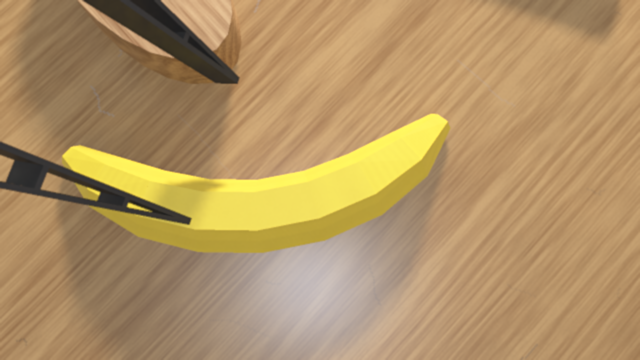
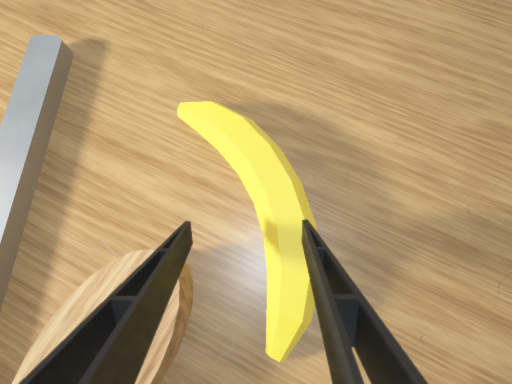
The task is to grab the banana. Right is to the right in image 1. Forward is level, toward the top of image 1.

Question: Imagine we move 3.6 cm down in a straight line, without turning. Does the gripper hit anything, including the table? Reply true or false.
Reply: true
